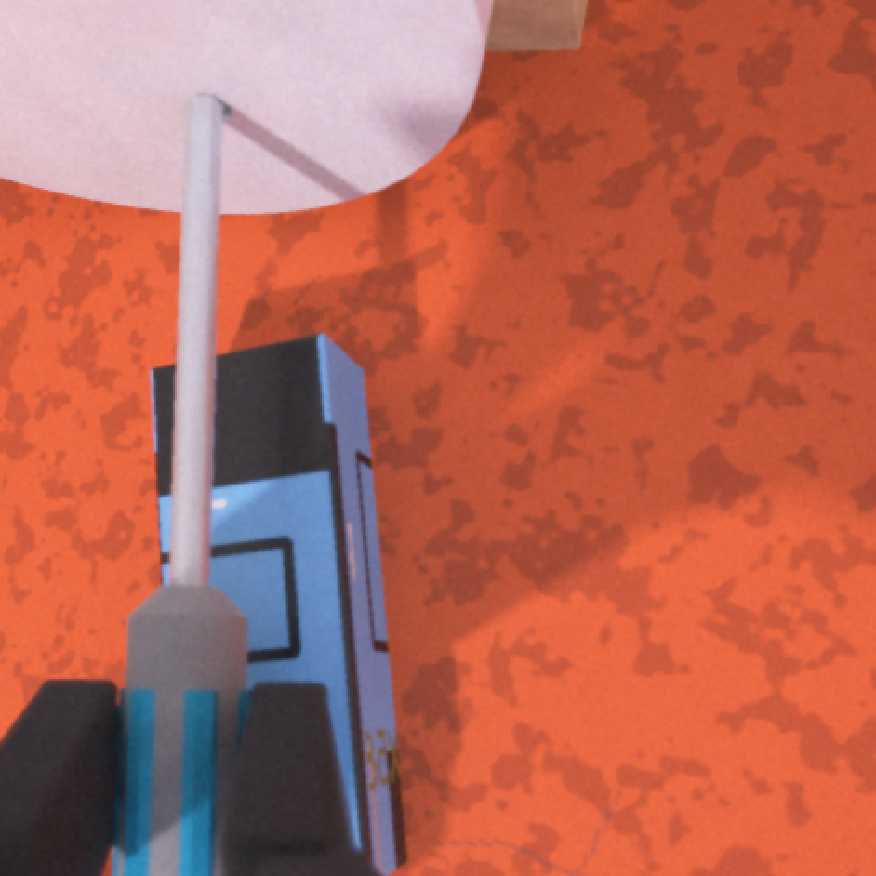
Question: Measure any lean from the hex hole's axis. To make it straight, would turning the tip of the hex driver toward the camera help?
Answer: Yes

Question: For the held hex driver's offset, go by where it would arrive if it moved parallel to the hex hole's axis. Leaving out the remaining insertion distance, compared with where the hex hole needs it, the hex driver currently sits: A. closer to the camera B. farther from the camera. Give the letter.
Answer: A

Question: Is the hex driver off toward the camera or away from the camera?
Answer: toward the camera

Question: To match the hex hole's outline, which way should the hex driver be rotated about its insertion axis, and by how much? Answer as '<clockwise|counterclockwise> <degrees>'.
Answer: counterclockwise 19

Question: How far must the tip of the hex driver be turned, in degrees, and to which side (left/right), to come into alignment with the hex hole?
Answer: 9 degrees, right

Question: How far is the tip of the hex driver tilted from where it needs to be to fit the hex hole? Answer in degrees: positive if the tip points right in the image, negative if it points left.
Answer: -9°

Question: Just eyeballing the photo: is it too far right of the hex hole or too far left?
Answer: It's too far left.

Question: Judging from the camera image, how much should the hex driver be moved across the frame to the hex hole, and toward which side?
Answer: 0.9 mm toward the right
